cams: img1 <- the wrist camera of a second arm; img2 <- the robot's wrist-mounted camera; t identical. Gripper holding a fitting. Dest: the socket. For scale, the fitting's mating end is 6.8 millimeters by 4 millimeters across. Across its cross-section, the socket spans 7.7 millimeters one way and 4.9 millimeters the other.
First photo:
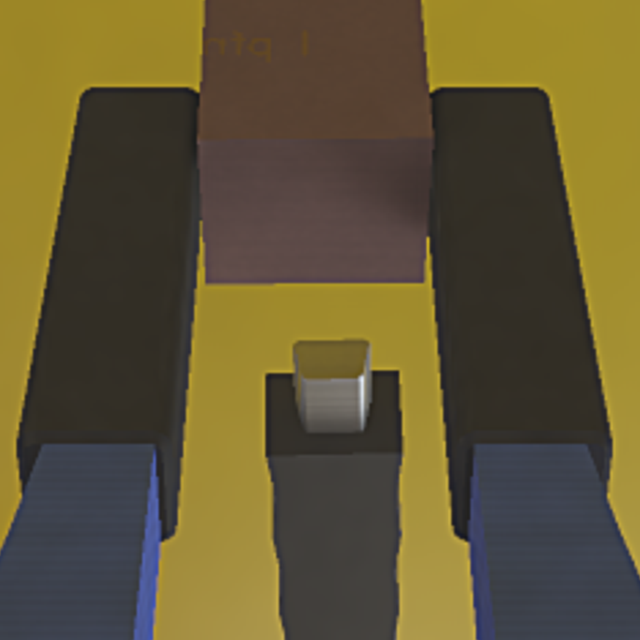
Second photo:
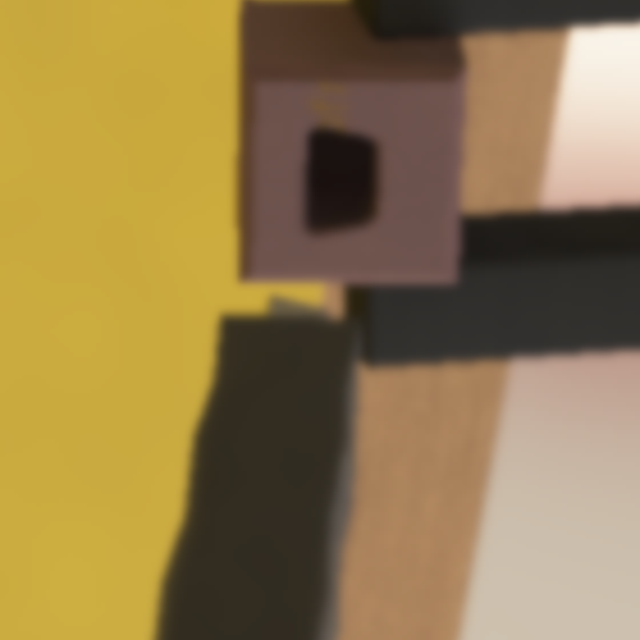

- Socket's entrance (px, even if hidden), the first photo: x=313, y=204
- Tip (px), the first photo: x=331, y=359
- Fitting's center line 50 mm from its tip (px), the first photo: x=339, y=612
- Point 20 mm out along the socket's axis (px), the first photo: x=312, y=366
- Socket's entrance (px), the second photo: x=340, y=180
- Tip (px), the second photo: x=298, y=344
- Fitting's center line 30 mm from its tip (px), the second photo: x=259, y=586
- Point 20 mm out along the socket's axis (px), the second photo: x=354, y=295
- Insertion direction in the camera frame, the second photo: [0.03, -0.46, 0.89]
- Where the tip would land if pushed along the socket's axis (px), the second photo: x=287, y=203
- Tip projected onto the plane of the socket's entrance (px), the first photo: x=334, y=169
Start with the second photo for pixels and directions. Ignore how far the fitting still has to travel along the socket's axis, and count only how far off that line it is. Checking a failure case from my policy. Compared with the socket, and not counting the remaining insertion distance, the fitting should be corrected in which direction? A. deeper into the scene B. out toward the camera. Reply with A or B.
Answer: B
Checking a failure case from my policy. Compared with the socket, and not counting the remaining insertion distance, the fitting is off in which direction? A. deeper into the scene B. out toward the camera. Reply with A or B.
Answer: A
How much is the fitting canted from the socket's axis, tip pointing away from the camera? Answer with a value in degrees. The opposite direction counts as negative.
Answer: -1
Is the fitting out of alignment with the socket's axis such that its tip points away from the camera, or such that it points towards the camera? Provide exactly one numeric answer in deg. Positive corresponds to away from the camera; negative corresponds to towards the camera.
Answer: -1
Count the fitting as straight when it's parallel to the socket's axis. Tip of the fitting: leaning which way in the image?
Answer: Right
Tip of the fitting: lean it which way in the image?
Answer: Left
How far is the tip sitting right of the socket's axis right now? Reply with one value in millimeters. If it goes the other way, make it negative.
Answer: -4
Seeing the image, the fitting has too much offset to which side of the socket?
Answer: The left
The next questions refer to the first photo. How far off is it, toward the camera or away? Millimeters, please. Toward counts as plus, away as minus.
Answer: -4 mm
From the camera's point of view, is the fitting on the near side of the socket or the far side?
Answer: The far side.
